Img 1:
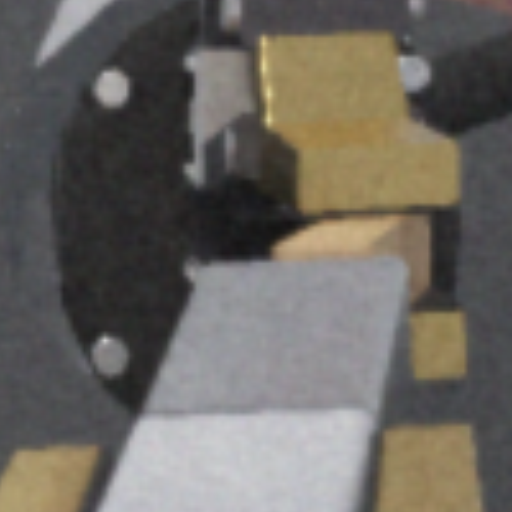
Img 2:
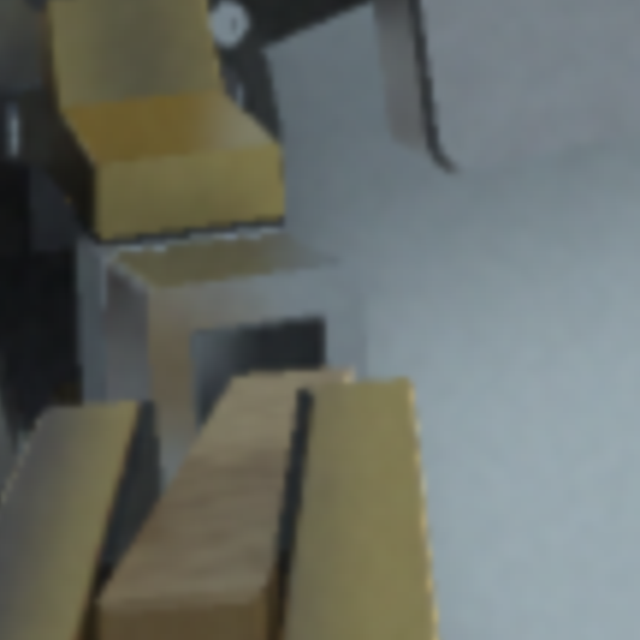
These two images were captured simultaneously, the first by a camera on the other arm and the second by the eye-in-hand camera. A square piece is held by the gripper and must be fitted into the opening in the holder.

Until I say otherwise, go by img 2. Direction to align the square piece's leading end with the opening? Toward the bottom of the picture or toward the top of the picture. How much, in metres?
Up, 0.0005 m
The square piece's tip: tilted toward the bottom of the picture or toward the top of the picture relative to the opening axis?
Up
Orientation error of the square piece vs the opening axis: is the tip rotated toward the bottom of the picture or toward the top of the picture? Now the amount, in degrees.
Up, 2°
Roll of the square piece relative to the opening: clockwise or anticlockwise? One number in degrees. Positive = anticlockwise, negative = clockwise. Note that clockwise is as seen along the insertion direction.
0
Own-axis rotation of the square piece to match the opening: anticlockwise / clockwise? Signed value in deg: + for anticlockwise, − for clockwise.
0
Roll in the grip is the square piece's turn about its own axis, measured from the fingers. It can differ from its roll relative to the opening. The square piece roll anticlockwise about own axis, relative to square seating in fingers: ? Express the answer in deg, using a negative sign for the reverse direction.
0
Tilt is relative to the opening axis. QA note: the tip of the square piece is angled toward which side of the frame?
Right
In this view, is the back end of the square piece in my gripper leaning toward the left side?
Yes
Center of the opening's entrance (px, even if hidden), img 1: (308, 366)
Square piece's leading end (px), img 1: (322, 297)
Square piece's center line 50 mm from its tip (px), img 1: (384, 248)
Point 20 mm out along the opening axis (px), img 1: (338, 261)
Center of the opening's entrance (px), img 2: (261, 398)
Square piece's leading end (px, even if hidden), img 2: (297, 435)
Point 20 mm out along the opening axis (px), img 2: (320, 446)
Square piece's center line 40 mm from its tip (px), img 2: (228, 592)
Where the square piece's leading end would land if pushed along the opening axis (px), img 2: (262, 405)
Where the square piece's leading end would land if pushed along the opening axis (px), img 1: (302, 367)
